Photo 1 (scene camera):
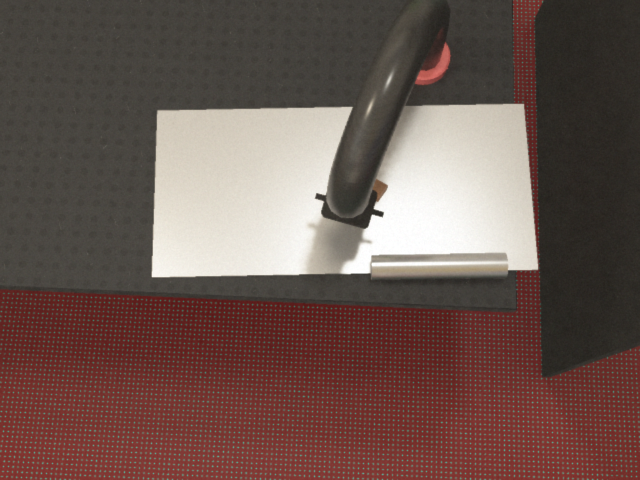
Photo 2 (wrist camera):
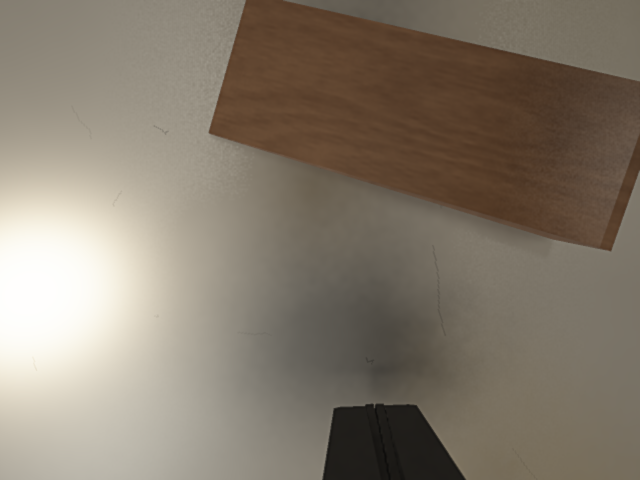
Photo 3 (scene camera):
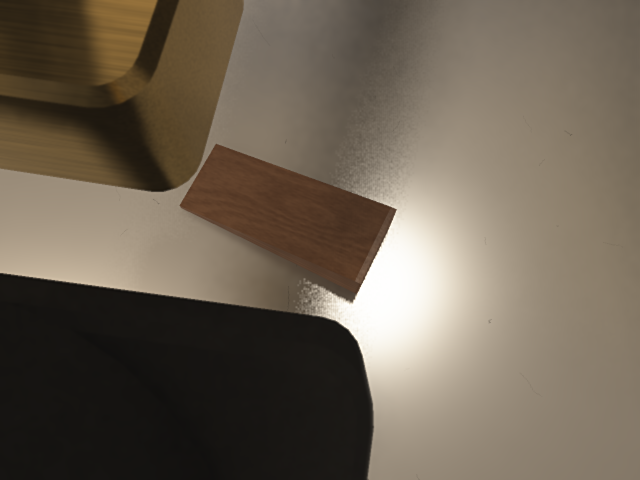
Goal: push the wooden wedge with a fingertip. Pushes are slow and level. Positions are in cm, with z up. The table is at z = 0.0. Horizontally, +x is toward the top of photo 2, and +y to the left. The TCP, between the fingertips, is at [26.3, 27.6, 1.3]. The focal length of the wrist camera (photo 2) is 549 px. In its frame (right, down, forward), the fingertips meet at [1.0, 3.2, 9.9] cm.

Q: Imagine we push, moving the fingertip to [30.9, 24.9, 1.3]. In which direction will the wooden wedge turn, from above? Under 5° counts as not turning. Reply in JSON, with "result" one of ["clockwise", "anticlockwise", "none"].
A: {"result": "anticlockwise"}

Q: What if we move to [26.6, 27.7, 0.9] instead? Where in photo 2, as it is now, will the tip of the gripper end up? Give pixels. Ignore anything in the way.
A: [362, 394]

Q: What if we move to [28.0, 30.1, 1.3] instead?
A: [230, 324]
